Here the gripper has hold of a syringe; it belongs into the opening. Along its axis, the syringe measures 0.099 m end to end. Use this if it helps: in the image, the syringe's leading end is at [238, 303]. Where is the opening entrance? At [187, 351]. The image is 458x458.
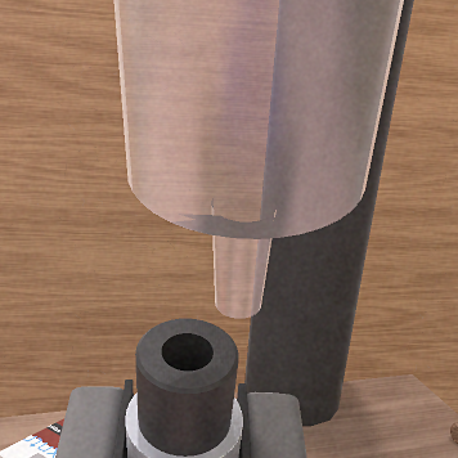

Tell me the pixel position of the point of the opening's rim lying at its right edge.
[213, 353]
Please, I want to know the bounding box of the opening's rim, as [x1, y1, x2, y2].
[161, 333, 213, 370]
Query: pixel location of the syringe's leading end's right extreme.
[261, 304]
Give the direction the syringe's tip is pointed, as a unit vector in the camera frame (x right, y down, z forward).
[-0.01, 0.71, 0.70]
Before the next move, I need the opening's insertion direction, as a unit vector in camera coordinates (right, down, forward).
[-0.05, 0.69, 0.72]
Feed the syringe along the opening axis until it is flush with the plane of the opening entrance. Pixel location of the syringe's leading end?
[229, 382]
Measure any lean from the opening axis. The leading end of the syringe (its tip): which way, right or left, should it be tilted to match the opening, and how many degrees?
Left, 2°
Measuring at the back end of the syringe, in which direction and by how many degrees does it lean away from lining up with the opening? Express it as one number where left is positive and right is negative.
+2°
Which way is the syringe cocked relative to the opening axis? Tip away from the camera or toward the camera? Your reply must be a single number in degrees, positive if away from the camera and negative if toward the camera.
-2
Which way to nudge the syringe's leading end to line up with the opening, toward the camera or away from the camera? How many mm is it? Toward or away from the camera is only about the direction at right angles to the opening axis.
4 mm away
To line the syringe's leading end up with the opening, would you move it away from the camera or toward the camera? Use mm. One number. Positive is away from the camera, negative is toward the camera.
4
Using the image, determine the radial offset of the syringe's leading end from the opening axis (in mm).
6
